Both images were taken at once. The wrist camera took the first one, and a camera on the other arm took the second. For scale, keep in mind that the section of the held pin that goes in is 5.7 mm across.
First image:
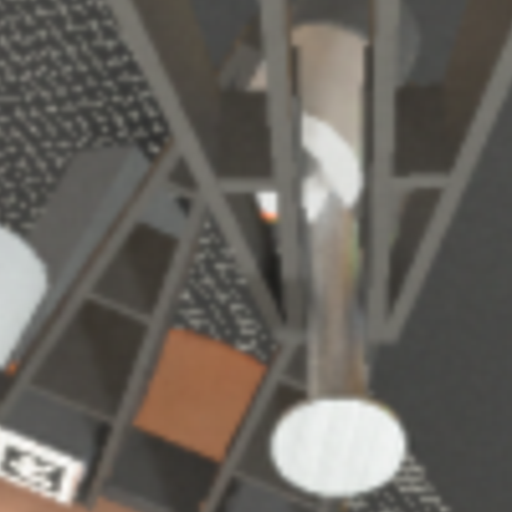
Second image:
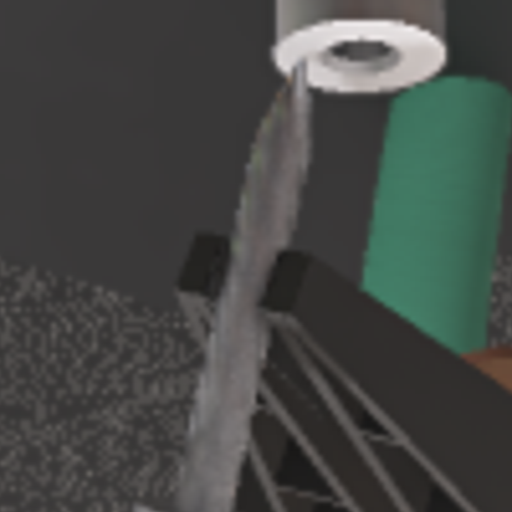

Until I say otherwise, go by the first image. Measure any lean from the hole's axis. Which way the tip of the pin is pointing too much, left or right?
It points too much to the left.
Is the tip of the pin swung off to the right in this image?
No.
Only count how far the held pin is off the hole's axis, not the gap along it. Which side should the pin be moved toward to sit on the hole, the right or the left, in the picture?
left
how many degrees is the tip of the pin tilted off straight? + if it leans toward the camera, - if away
-14.8°
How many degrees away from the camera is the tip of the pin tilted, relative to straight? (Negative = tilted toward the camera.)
14.8°
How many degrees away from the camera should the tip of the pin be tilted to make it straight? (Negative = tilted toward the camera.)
-14.8°
